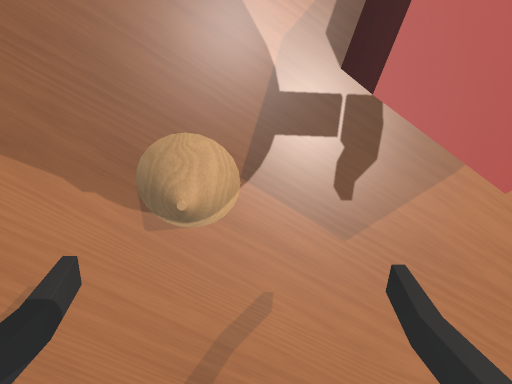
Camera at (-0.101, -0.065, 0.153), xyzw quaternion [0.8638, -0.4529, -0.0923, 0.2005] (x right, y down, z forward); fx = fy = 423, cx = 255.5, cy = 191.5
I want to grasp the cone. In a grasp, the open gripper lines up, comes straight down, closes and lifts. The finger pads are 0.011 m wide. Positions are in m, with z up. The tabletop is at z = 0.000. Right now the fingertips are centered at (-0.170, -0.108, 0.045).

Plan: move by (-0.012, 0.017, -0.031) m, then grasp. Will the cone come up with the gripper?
No.

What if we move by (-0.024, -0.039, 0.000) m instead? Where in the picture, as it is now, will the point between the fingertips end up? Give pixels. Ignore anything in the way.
(289, 368)

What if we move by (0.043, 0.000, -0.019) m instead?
(311, 146)

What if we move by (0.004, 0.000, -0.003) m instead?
(242, 261)

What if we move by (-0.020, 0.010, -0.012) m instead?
(182, 280)
